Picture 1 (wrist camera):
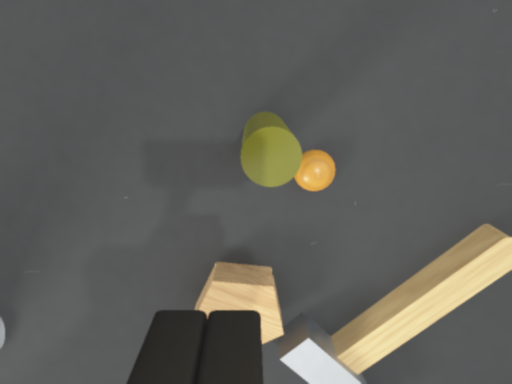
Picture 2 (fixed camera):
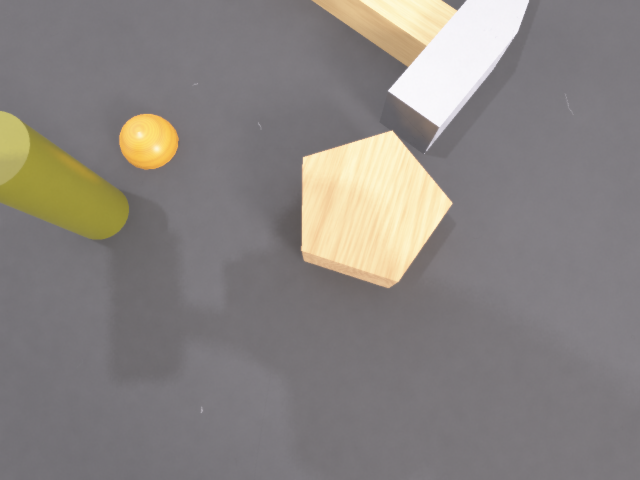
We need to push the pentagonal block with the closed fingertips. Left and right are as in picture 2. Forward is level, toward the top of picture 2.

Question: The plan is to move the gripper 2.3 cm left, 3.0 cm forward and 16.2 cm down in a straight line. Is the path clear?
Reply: No
